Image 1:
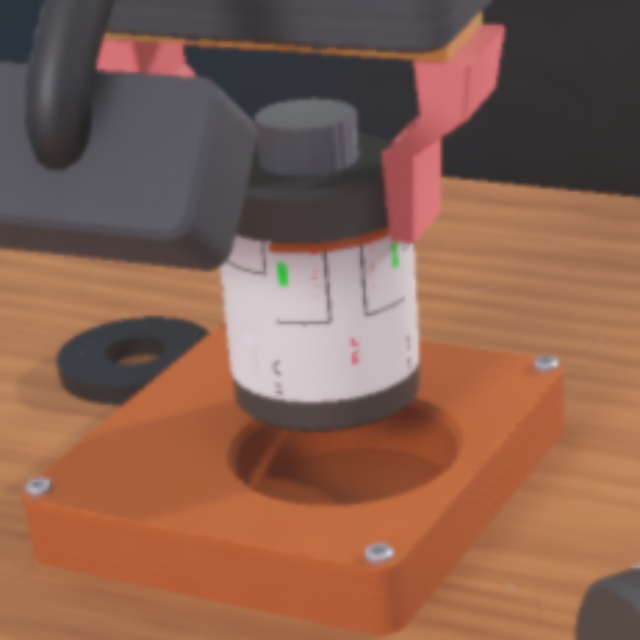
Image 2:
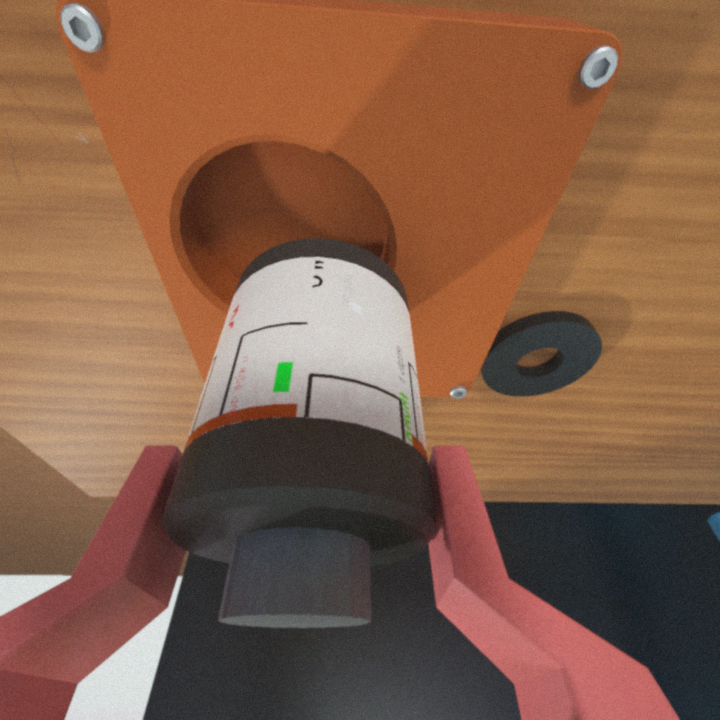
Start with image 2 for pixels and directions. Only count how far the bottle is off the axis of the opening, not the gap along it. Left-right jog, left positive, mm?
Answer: 13.1 mm
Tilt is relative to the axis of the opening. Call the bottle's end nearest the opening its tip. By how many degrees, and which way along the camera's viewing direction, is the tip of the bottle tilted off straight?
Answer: 2° toward the camera
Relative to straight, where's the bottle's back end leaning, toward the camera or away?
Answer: It's leaning away from the camera.
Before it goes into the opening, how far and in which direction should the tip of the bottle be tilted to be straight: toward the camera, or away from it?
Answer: 2° away from the camera
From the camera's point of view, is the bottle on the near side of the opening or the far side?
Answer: The far side.
